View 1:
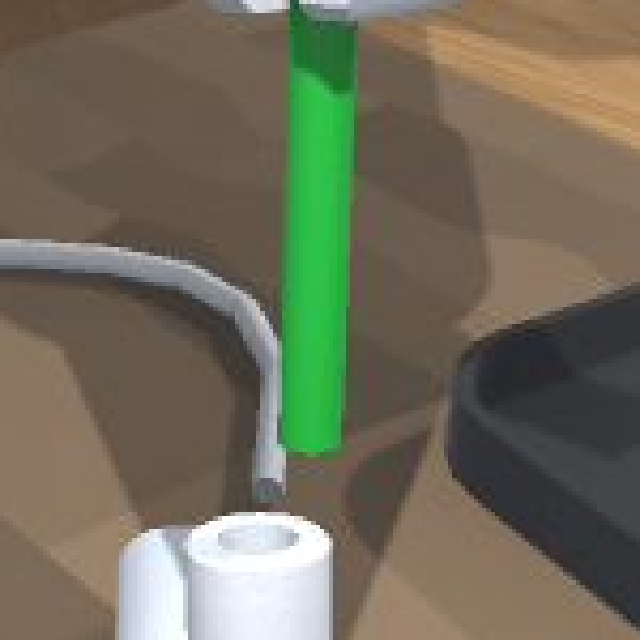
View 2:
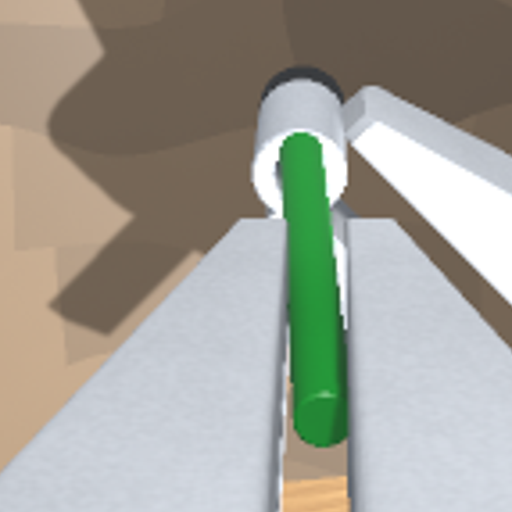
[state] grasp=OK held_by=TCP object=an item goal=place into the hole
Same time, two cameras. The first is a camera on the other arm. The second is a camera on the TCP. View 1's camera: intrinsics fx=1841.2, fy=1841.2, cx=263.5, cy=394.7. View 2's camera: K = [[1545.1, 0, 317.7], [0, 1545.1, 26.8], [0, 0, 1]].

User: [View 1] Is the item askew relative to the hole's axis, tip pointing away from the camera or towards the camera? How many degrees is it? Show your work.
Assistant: If it were straight, the item would be seen about 70° from end-on
It's seen about 68° from end-on
Its back end leans 70 - 68 = 2° towards the camera, so its tip points away from the camera
So: 2° away
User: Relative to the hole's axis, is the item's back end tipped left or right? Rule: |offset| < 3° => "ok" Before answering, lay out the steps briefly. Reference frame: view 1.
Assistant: Tip at [309, 444]
30 mm back along its center line: [321, 62]
If it were straight, that would be at [306, 59]
The difference has a component of 14.9 px right
At about 13.66 px/mm, that's 14.9 / 13.66 = 1.1 mm
Its back end leans asin(1.1 / 30) = 2° that way, so its tip points left
So: ok
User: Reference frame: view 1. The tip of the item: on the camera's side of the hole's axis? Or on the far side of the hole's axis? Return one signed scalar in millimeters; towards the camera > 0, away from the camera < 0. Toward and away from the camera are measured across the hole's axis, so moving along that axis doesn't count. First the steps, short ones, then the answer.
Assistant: View 1: tip at [309, 444], hole at [257, 538]
View 2: tip at [301, 151], hole at [299, 174]
Let g be the gap along the axis, d the offset away from view 1's camera, and s the offset to the right in view 1
s ≈ 4.2 mm
In view 1 it looks 7.3 mm out along the axis: 0.92 g + 0.38 d - 0.01 s = 7.3
In view 2 it looks -2.7 mm out along the axis: 0.39 g - 0.63 d - 0.67 s = -2.7
Solving: g = 6.4 mm, d = 3.8 mm
So: -3.8
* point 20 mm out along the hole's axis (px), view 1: [253, 289]
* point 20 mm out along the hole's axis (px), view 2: [295, 247]
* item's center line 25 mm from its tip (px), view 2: [309, 245]
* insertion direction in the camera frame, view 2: [0.01, -0.30, 0.95]
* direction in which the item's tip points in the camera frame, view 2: [-0.04, -0.30, 0.95]
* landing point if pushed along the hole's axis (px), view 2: [302, 131]
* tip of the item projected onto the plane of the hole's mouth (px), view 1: [309, 519]
